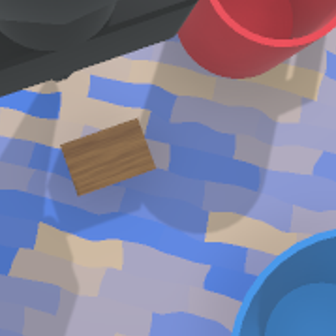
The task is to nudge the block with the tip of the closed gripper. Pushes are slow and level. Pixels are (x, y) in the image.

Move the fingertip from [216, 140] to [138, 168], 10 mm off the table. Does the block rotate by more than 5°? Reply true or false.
true

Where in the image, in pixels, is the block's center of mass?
[107, 157]

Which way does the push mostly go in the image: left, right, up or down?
left
